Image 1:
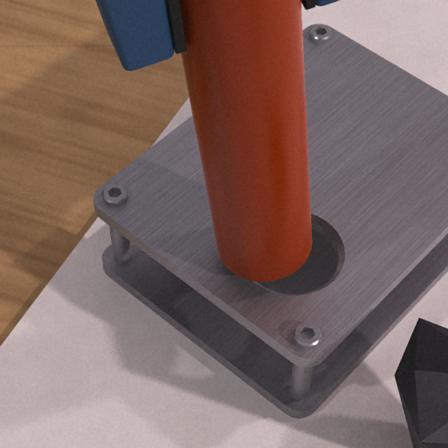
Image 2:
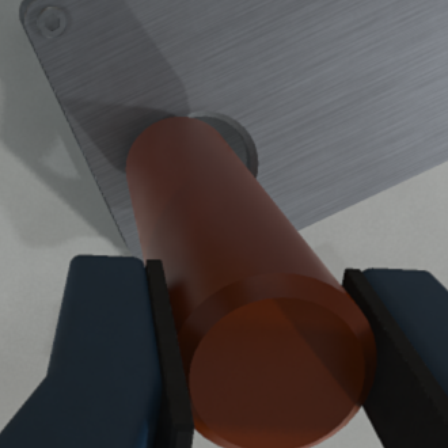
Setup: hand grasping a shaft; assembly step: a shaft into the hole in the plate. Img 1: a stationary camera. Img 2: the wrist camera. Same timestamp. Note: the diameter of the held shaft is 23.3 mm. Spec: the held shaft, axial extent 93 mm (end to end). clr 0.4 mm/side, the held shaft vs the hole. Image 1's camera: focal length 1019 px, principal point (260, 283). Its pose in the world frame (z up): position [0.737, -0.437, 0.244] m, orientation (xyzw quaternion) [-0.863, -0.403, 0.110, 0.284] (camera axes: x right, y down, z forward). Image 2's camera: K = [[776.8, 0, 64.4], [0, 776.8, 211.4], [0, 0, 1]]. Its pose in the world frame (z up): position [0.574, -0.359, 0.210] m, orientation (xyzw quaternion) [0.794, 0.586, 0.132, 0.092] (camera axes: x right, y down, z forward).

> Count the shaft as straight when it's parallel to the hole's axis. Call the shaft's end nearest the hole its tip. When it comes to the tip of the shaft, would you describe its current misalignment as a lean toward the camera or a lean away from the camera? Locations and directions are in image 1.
Away
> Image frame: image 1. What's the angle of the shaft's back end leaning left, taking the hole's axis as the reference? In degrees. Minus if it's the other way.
5.9
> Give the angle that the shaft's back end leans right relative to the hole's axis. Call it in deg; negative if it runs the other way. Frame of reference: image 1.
-5.9
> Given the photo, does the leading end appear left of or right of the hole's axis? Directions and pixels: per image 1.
Left
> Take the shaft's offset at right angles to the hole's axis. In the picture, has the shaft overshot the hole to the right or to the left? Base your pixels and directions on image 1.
It has overshot to the left.
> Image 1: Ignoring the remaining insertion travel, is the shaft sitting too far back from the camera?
No.
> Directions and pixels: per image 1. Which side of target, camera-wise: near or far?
Near.
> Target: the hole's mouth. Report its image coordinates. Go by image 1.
(291, 251)
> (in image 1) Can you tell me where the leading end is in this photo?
(265, 246)
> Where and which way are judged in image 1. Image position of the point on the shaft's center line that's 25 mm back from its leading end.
(257, 183)
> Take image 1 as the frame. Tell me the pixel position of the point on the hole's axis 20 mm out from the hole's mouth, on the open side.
(296, 199)
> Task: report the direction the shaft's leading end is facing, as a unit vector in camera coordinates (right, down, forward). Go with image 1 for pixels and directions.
[0.07, 0.53, 0.84]
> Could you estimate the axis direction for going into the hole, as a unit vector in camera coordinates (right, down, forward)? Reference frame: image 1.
[-0.04, 0.58, 0.82]
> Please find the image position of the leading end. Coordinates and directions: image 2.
(177, 166)
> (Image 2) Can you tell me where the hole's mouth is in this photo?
(201, 169)
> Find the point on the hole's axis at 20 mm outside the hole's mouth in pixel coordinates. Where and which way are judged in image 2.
(227, 193)
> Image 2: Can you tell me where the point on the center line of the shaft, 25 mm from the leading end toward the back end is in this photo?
(192, 198)
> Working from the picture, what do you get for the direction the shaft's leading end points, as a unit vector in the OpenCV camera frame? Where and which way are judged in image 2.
[0.02, -0.31, 0.95]
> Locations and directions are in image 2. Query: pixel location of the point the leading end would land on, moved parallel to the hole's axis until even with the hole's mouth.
(173, 162)
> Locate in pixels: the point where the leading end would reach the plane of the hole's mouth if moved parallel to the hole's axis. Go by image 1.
(264, 254)
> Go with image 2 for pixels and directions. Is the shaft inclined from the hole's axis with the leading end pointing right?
Yes
